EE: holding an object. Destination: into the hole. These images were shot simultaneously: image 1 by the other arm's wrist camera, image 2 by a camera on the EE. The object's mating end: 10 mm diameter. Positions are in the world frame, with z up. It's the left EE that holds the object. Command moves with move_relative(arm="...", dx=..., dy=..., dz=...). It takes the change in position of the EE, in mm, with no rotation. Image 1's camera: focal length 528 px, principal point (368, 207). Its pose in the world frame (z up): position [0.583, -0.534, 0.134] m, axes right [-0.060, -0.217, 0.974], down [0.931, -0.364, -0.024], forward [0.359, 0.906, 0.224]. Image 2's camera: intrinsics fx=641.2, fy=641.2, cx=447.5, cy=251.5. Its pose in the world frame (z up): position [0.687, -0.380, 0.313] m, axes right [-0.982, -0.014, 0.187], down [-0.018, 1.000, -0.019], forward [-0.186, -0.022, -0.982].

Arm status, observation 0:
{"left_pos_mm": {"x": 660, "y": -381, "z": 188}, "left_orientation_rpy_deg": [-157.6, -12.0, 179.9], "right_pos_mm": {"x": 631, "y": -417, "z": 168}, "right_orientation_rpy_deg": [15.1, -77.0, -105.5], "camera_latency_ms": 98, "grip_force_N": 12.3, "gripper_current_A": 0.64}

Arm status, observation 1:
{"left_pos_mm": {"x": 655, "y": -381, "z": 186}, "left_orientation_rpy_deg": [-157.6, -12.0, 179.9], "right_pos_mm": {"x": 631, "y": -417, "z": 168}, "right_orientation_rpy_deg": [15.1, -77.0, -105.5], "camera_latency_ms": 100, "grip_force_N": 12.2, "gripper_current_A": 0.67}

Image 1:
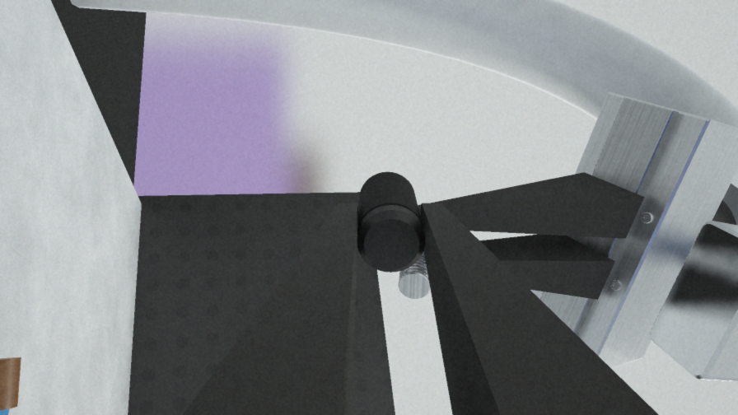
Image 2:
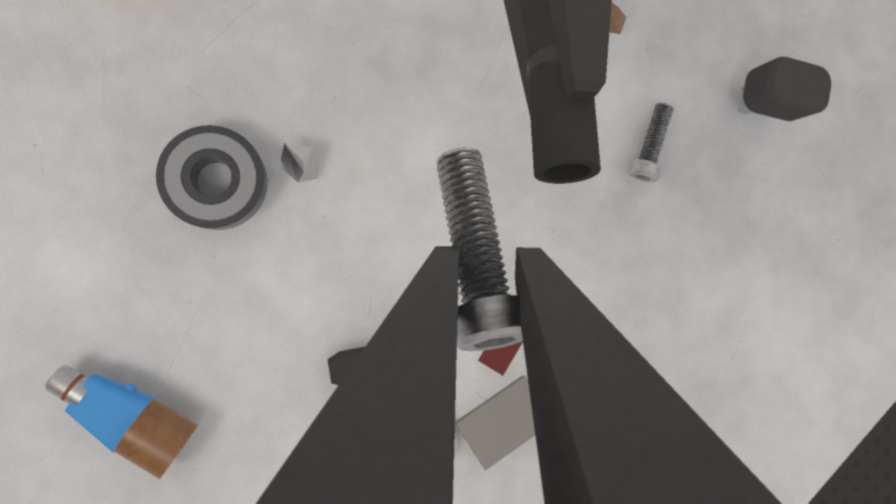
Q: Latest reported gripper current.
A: 0.67 A
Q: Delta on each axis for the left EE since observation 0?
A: {"x": -5, "y": 0, "z": -2}
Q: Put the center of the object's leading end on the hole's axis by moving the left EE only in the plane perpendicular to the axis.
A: move_relative(arm="left", dx=-28, dy=2, dz=-10)
